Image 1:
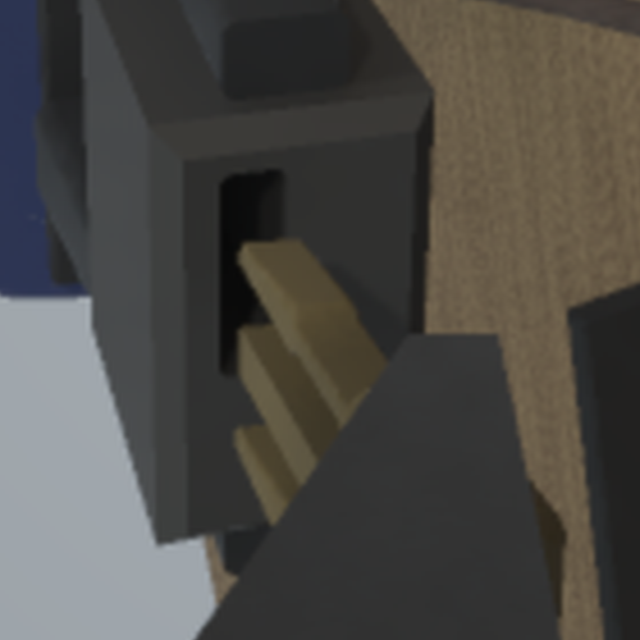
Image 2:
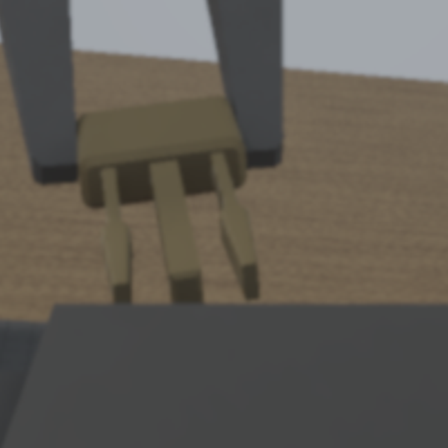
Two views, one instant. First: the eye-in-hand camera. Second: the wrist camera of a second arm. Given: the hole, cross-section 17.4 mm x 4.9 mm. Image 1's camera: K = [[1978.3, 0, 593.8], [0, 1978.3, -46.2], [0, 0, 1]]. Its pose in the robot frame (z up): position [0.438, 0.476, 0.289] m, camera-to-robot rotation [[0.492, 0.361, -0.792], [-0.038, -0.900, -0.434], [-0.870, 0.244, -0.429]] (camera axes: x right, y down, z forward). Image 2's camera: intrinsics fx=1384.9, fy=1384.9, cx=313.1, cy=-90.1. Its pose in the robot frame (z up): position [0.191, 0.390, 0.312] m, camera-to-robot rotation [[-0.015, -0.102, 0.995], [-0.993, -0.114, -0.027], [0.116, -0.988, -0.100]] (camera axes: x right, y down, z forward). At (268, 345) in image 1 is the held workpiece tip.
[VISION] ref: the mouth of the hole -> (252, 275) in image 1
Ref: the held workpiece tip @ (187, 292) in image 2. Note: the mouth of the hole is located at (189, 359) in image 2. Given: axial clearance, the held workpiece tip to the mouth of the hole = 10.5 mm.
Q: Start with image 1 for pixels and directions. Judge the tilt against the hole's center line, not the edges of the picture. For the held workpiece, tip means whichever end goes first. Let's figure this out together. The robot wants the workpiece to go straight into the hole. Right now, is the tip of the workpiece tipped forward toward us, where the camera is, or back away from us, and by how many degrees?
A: Back away from us, 10 degrees.
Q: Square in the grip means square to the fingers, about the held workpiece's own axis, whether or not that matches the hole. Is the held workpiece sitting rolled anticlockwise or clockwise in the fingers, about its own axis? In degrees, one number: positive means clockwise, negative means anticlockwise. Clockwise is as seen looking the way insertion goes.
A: 4
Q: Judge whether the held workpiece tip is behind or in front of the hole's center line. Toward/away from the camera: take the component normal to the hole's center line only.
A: in front
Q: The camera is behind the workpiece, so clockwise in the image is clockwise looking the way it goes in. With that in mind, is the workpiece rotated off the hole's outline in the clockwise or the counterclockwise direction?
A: It's rotated off in the clockwise direction.
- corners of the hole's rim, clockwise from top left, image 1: (218, 176), (286, 167), (284, 368), (219, 379)
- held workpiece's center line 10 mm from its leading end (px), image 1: (305, 406)
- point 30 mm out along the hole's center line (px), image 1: (366, 535)
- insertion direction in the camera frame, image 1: [-0.38, -0.39, 0.84]
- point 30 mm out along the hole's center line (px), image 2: (211, 220)
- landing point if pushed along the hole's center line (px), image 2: (177, 346)
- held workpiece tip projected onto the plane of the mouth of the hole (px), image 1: (234, 265)
